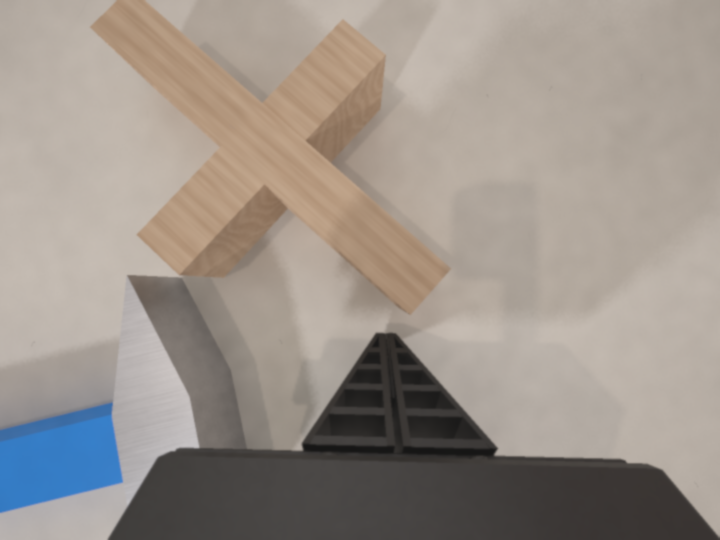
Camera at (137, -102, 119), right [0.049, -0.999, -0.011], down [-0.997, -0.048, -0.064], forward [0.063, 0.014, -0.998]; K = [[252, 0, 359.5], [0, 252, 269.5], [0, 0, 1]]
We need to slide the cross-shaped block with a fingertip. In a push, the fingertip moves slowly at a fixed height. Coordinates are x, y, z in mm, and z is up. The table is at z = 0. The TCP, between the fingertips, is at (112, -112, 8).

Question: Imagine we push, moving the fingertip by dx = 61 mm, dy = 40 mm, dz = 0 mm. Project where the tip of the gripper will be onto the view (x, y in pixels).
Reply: (302, 201)

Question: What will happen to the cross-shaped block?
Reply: It slides, and turns counterclockwise by about 10° (seen from above).
